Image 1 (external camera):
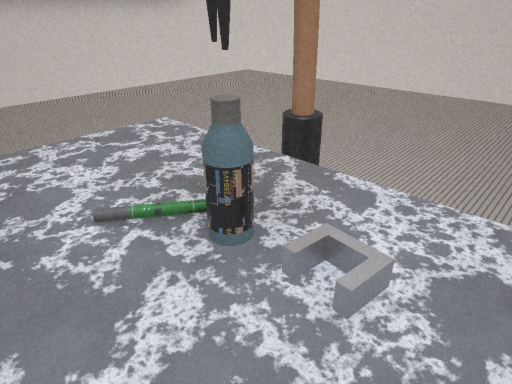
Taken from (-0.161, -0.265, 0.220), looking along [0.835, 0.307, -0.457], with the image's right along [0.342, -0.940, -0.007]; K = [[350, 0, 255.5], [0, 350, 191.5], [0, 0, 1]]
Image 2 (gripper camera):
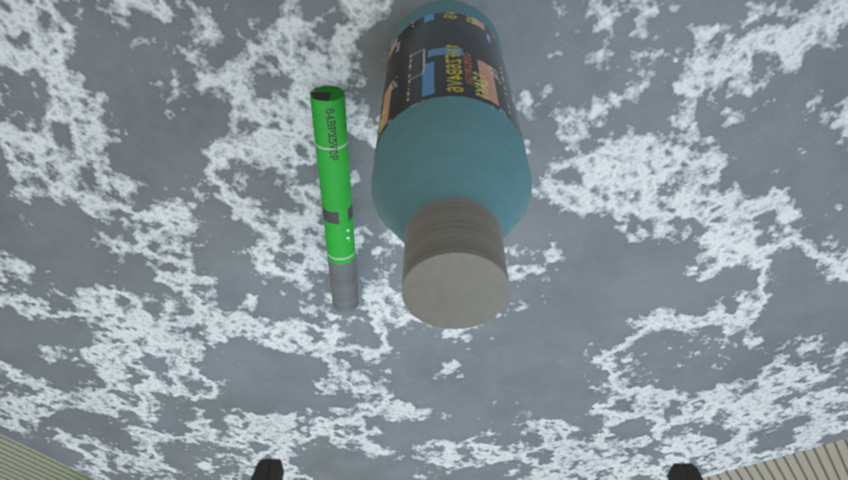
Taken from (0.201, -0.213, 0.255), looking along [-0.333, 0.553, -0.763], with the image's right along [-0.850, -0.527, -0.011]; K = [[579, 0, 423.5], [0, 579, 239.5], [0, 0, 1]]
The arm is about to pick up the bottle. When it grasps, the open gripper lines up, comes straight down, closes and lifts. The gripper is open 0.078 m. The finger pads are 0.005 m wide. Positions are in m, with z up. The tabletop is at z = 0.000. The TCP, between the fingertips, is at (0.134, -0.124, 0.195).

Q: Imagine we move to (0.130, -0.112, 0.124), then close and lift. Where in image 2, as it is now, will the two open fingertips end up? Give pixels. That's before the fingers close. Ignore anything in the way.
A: (327, 268) and (578, 270)

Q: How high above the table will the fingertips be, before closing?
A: 0.124 m

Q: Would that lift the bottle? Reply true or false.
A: false
